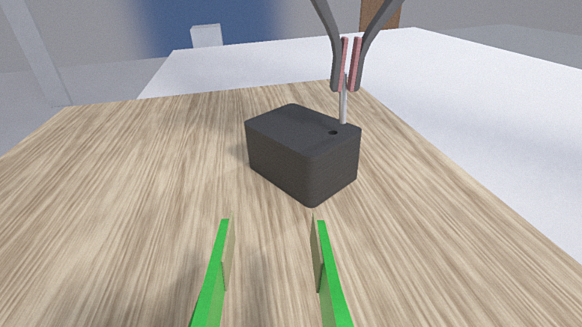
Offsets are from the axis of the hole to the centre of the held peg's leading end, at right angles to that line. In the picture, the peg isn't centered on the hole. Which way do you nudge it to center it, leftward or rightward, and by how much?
Leftward, 5 mm
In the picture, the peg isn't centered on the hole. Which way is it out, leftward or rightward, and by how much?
Rightward, 5 mm
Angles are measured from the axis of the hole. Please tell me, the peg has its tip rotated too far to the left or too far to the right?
Too far to the right.
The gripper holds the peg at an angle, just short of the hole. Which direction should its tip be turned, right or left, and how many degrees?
Left, 3 degrees
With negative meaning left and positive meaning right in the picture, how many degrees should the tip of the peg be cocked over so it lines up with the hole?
-3°
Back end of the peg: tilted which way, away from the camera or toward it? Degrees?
Away from the camera, 6°
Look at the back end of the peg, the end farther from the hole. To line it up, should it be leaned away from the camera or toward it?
Toward it
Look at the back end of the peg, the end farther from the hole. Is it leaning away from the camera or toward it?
Away
